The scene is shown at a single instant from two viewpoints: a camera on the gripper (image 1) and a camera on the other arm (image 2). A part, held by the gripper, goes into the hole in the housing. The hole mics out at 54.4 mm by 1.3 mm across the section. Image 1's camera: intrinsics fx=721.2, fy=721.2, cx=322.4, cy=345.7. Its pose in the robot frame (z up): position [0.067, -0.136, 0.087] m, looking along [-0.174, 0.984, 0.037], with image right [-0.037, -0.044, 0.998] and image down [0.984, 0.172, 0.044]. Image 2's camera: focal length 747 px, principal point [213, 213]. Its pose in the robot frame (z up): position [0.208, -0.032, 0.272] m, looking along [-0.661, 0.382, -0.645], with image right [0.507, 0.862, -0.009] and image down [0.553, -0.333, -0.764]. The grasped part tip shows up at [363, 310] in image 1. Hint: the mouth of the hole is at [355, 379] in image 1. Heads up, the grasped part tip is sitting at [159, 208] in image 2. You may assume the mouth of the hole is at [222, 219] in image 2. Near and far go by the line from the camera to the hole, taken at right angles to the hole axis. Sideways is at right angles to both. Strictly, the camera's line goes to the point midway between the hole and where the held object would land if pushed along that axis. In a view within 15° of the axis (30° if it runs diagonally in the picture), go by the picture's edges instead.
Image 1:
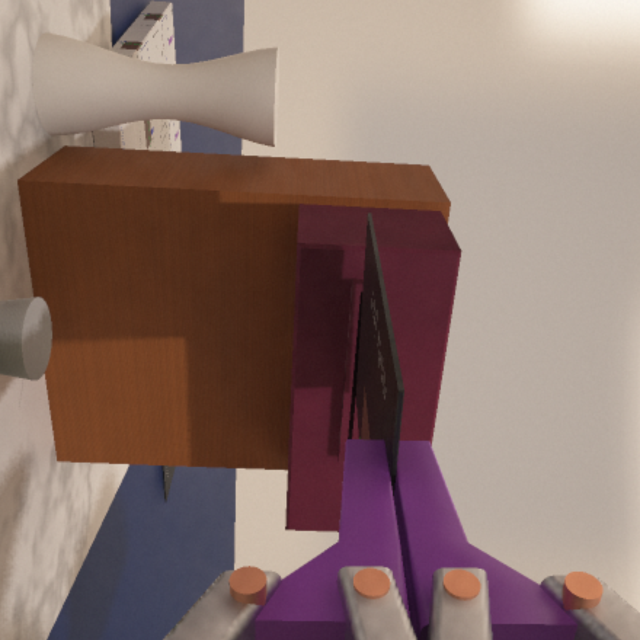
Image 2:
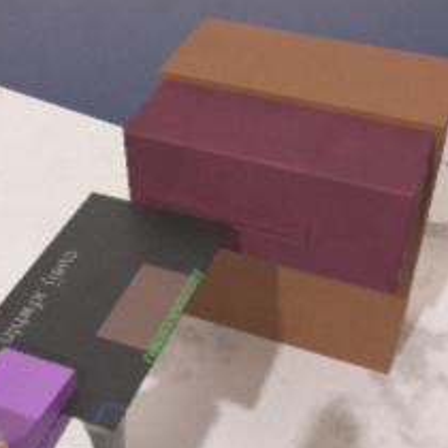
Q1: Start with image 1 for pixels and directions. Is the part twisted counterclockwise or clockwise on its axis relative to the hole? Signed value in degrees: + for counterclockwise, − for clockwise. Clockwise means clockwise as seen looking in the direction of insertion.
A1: 1
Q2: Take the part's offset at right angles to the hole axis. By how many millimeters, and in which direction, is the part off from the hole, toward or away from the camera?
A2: 22.3 mm toward the camera
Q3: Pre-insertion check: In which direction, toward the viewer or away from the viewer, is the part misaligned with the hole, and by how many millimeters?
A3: Toward the viewer, 22.3 mm
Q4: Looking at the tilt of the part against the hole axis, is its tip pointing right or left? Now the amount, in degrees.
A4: right, 1°
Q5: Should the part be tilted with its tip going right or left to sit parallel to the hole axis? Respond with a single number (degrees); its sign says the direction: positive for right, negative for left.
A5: -1
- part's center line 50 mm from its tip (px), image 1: [374, 412]
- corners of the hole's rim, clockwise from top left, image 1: [360, 295], [365, 295], [350, 453], [346, 453]
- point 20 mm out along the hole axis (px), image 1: [359, 418]
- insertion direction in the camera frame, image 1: [-0.01, -0.47, 0.88]
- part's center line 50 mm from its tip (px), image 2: [90, 307]
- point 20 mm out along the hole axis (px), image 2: [200, 257]
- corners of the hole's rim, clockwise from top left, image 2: [153, 200], [295, 236], [295, 239], [154, 203]
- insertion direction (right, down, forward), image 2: [0.37, -0.60, 0.71]
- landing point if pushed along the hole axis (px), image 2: [162, 204]
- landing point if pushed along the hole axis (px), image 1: [362, 306]
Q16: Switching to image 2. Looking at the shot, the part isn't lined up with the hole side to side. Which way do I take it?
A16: Right
